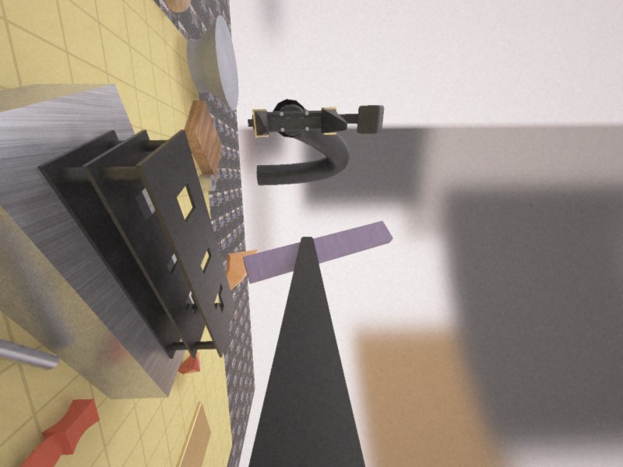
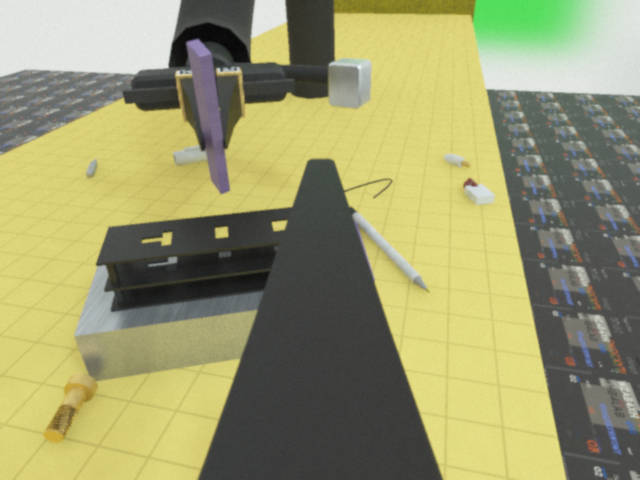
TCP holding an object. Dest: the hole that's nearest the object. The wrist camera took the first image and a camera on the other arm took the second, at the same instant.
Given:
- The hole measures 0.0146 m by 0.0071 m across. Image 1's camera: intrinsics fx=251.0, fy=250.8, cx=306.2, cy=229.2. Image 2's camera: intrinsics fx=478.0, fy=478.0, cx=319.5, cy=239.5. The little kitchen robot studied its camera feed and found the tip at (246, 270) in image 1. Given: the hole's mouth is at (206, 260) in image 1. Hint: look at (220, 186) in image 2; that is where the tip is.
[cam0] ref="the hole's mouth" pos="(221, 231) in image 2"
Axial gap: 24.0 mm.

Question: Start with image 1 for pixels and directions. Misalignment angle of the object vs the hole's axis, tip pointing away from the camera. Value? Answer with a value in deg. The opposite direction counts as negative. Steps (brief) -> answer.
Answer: If it were straight, the object would be seen about 78° from end-on
It's seen about 92° from end-on
Its rear end leans 92 - 78 = 14° farther from the camera, so its tip points closer to the camera
So: -14
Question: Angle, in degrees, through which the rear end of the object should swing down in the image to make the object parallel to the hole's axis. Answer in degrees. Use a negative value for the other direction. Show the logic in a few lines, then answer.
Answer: Tip at (246, 270)
50 mm back along its center line: (333, 246)
If it were straight, that would be at (343, 268)
The difference has a component of 22.7 px up in the image
At about 1.84 px/mm, that's 22.7 / 1.84 = 12.3 mm
Its rear end leans asin(12.3 / 50) = 14° that way, so its tip points down in the image
So: 14
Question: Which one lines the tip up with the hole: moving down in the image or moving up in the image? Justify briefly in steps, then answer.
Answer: Tip at (246, 270), hole at (206, 260)
Gap along the axis ≈ 24.0 mm
Pushed straight in, it lands at (199, 271)
Its miss has a component of 10.9 px down in the image
Scale that way ≈ 1.9 px/mm
Offset = 10.9 / 1.9 = 5.7 mm
So: up
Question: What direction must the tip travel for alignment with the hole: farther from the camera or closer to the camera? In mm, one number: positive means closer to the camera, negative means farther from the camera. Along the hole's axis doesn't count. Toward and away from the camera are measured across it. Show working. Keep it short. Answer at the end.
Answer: Image 1: tip at (246, 270), hole at (206, 260)
Image 2: tip at (220, 186), hole at (221, 231)
Let g be the gap along the axis, d the offset away from image 1's camera, and s the offset downward in image 1
s ≈ 5.8 mm
In image 1 it looks 19.0 mm out along the axis: 0.94 g + 0.35 d - 0.01 s = 19.0
In image 2 it looks 3.2 mm across the axis (right is positive): -0.74 d - 0.67 s = 3.2
Solving: g = 23.8 mm, d = -9.6 mm
So: -9.6
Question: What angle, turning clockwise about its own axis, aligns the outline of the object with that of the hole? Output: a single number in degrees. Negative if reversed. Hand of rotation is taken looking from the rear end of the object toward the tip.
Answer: 22
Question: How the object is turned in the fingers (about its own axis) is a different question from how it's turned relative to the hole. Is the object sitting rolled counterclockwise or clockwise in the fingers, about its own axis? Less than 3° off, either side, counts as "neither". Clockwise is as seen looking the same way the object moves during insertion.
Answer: counterclockwise
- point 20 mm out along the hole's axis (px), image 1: (242, 259)
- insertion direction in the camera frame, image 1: [-1.00, 0.02, -0.02]
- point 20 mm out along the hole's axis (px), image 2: (217, 200)
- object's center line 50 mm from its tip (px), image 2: (209, 116)
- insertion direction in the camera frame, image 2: [0.02, 0.85, 0.52]
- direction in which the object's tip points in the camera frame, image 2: [-0.05, 0.62, 0.79]
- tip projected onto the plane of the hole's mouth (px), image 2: (225, 221)
